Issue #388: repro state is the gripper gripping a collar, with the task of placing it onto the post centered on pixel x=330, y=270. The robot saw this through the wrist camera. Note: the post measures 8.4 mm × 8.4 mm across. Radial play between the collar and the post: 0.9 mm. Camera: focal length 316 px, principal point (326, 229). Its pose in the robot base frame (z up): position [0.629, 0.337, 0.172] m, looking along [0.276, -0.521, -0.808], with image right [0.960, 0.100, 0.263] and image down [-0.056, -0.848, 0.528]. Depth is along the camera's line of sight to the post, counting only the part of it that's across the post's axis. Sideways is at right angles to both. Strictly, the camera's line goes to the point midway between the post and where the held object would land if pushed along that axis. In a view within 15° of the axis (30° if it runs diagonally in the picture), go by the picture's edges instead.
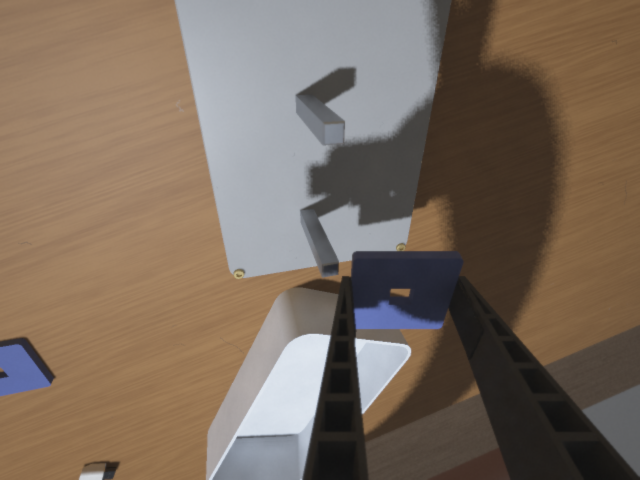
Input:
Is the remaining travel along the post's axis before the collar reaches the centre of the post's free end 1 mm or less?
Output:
no

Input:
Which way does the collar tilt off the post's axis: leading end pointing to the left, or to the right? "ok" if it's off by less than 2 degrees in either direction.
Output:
right
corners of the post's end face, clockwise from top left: (323, 265), (338, 263), (337, 274), (323, 277)

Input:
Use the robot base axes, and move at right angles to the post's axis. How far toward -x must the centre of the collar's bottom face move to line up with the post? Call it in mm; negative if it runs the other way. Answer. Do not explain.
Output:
26.6

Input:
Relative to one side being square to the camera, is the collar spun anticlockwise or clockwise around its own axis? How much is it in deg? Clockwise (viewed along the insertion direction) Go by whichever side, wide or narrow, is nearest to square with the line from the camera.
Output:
clockwise, 17 degrees

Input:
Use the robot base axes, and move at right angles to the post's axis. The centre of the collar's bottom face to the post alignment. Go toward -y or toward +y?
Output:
-y

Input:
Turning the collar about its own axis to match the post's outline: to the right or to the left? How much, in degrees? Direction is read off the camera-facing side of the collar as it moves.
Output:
right, 1 degree
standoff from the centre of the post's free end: 18.8 mm
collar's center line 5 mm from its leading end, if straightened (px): (404, 296)

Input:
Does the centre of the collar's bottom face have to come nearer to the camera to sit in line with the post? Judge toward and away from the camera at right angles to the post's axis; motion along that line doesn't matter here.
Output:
yes

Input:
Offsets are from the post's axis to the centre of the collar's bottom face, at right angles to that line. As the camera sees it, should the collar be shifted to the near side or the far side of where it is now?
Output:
the near side
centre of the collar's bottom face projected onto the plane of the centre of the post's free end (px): (382, 263)

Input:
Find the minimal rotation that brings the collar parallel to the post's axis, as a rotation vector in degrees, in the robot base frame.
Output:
[-4, 15, 0]
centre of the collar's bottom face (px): (399, 288)
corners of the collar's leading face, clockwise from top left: (352, 250), (460, 250), (438, 320), (347, 320)
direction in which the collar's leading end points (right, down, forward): [0.00, -0.58, 0.81]

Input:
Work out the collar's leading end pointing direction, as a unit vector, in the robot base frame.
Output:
[0.26, 0.07, -0.96]

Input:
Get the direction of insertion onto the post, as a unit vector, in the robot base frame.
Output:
[0.00, 0.00, -1.00]
